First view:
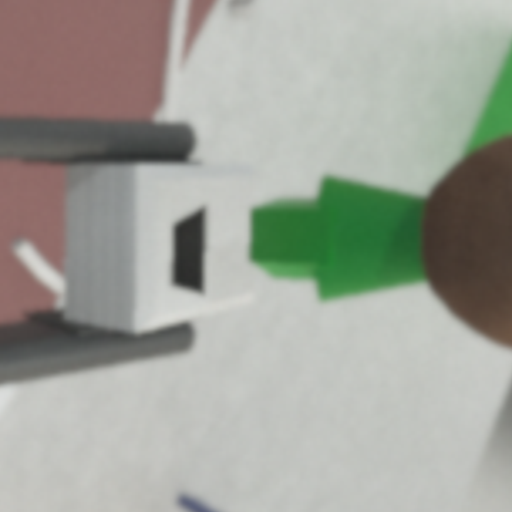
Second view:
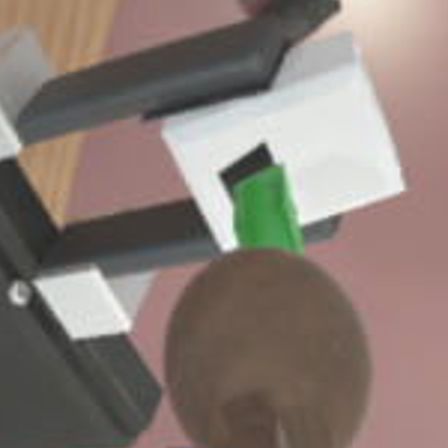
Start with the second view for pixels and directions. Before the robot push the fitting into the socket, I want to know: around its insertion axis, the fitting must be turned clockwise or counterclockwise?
Counterclockwise
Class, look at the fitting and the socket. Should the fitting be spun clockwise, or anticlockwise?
anticlockwise
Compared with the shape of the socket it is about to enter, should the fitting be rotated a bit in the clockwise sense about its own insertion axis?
No
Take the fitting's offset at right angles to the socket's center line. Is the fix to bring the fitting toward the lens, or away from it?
Away from the lens, 4.1 mm.
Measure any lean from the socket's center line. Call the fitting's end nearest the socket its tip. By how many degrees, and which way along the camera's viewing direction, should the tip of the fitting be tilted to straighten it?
3° toward the camera
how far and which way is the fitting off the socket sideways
1.9 mm right
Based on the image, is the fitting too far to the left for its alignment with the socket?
No
